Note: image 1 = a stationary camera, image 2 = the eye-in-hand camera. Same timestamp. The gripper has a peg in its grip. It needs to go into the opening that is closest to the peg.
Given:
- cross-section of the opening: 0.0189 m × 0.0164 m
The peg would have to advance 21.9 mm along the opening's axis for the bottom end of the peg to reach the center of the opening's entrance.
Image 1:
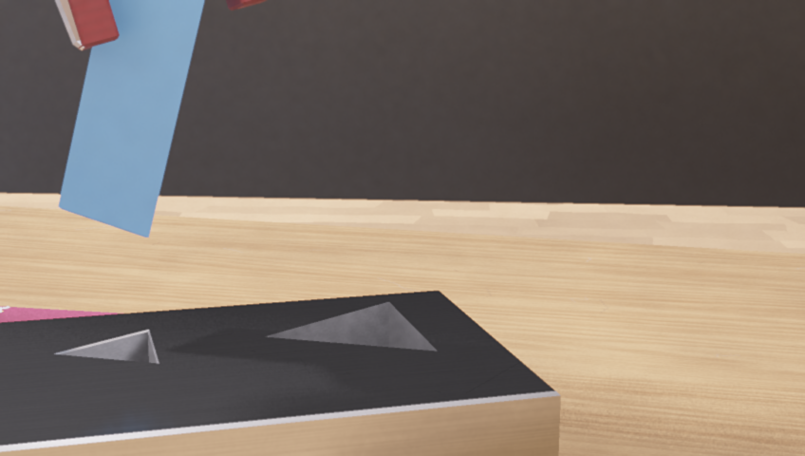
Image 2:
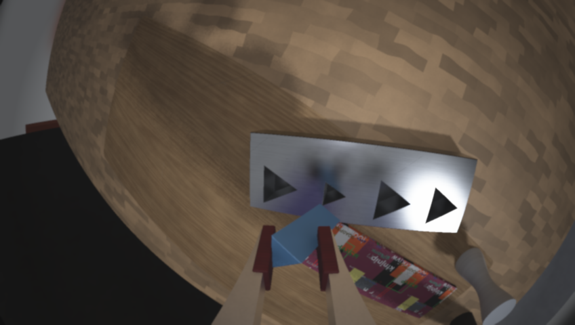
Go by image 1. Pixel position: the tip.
(114,218)

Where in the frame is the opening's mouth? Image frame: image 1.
(120,348)

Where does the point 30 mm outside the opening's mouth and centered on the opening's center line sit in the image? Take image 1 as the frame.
(112,180)

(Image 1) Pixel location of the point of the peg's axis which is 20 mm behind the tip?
(139,111)

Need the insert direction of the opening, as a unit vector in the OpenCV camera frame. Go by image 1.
[0.00, 0.98, 0.22]

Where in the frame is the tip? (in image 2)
(325,217)

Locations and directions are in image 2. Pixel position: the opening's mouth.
(331,194)

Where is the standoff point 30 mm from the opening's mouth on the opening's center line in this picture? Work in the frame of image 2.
(326,212)

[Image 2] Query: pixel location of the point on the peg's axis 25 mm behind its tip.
(310,230)

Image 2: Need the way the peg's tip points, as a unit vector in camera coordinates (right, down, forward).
[0.48, -0.06, 0.88]

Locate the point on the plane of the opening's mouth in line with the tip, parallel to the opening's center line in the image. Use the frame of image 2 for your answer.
(329,203)

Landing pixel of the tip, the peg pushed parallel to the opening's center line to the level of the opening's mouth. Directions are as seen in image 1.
(120,335)

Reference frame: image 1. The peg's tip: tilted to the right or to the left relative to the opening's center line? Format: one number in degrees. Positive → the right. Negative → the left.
-14.4

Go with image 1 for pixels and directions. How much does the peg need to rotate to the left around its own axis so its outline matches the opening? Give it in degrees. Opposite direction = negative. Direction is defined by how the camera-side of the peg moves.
2.4

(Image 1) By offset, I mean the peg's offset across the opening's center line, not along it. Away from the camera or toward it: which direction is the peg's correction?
Toward the camera.

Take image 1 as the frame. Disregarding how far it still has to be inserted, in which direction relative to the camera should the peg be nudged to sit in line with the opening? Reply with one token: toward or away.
toward

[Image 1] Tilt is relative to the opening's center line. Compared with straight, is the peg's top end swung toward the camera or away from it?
The top end is swung toward the camera.
